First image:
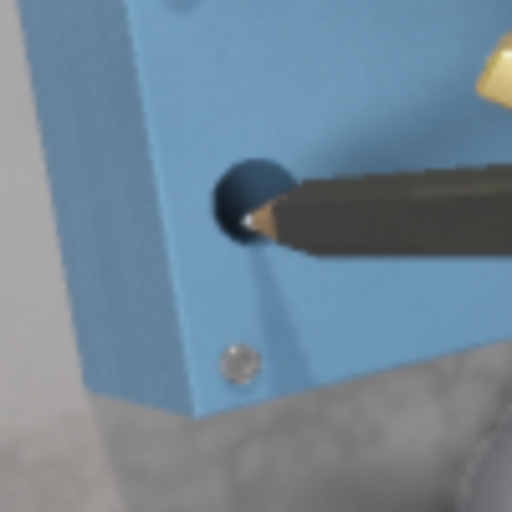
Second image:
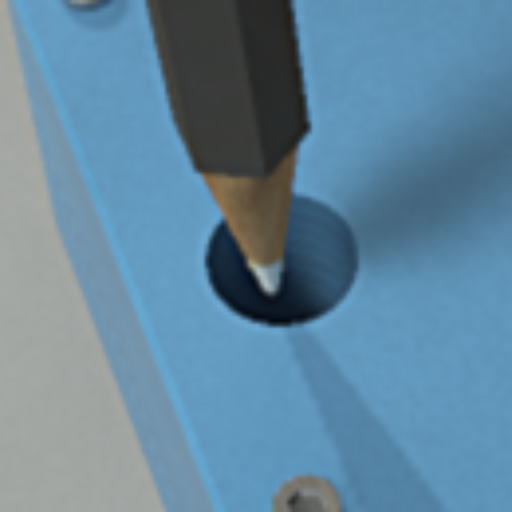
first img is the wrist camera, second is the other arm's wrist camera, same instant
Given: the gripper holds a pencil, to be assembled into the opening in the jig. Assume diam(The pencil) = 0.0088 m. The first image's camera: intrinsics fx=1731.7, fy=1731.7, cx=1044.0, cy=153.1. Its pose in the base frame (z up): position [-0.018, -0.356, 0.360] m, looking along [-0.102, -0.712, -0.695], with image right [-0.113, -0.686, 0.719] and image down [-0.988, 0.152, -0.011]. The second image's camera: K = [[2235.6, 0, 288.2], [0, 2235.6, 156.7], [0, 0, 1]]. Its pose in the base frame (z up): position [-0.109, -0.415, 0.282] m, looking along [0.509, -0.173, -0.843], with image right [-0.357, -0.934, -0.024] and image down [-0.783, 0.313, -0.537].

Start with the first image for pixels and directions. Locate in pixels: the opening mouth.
[257, 203]
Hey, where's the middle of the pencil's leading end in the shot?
[248, 221]
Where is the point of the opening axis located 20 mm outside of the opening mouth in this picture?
[329, 204]
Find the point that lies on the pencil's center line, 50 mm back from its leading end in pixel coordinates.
[419, 215]
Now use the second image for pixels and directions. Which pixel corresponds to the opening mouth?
[282, 258]
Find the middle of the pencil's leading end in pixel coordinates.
[271, 287]
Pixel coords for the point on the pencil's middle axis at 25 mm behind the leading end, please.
[232, 78]
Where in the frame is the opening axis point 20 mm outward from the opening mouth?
[273, 98]
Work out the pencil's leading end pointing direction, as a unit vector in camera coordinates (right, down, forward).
[0.09, 0.55, 0.83]
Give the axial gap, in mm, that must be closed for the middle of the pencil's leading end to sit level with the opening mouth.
0.2 mm
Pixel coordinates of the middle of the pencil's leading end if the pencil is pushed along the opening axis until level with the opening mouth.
[271, 288]
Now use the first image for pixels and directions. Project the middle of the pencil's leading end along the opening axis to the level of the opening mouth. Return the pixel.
[247, 221]
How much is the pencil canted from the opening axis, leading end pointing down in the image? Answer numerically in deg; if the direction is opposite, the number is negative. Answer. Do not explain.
1.6
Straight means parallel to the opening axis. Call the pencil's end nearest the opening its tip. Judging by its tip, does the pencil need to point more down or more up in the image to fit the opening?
up
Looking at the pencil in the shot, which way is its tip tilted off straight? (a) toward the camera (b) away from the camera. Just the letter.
b
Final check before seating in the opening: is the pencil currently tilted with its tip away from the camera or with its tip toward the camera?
It is tilted with its tip 3.4° away from the camera.
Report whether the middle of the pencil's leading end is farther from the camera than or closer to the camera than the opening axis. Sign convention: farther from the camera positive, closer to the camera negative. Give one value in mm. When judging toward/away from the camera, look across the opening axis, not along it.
-1.1
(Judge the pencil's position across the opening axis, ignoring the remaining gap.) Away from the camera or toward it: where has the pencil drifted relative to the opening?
Toward it
